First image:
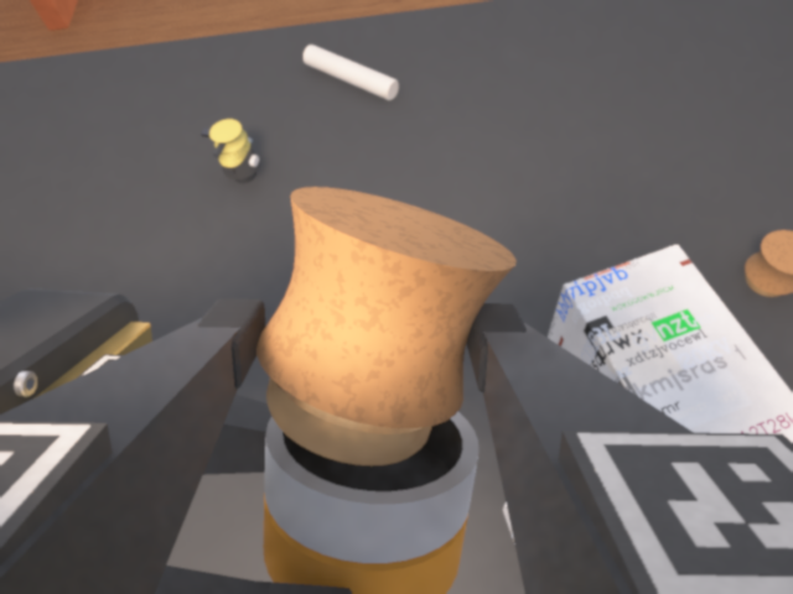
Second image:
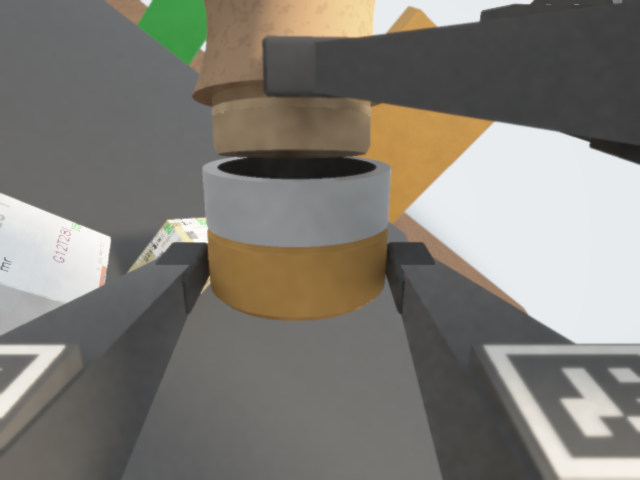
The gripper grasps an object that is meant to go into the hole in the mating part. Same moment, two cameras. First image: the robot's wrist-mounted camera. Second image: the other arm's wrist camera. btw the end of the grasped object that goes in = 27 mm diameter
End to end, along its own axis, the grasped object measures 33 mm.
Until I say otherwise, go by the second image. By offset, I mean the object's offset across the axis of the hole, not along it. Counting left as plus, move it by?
-0.8 mm
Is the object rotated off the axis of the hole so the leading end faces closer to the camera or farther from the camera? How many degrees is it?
11° closer
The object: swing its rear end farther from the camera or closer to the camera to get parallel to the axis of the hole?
Closer
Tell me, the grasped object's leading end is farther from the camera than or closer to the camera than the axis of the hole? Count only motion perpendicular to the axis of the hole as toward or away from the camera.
Closer
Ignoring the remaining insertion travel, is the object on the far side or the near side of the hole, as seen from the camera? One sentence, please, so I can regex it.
It is on the near side.
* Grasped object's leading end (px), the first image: [347, 413]
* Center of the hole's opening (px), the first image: [373, 432]
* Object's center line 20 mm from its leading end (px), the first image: [381, 303]
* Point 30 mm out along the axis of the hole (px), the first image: [391, 256]
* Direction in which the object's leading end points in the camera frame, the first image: [-0.28, 0.90, 0.32]
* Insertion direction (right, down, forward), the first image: [-0.10, 0.93, 0.34]
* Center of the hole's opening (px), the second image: [297, 165]
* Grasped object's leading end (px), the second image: [292, 154]
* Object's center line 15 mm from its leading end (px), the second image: [291, 65]
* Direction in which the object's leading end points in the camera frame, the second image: [0.01, 0.99, 0.12]
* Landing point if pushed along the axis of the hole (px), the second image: [293, 169]
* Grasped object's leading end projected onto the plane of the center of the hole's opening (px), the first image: [346, 427]
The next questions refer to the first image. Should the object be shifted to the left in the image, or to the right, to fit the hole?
It should be shifted to the right.
